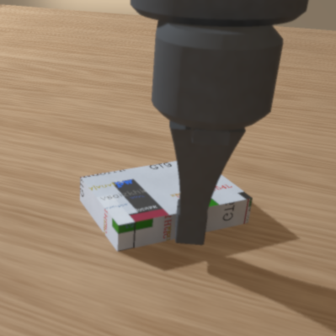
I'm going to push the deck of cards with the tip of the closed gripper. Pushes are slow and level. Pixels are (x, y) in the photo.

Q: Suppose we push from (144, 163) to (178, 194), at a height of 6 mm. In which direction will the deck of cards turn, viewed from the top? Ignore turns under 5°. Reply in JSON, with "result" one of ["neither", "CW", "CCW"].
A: {"result": "CW"}
